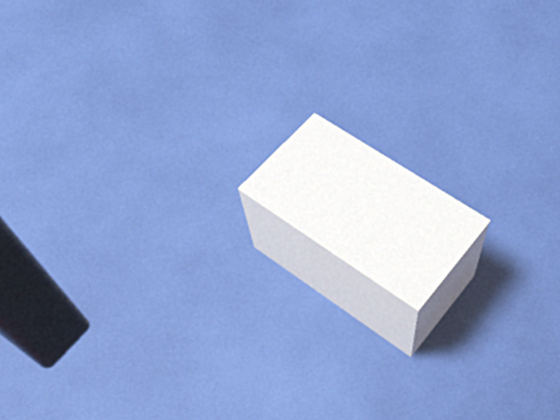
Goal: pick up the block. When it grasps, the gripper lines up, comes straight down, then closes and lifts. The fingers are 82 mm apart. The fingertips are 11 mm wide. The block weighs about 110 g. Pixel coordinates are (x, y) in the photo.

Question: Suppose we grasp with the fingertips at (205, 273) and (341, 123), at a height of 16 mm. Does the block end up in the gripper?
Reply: Yes.
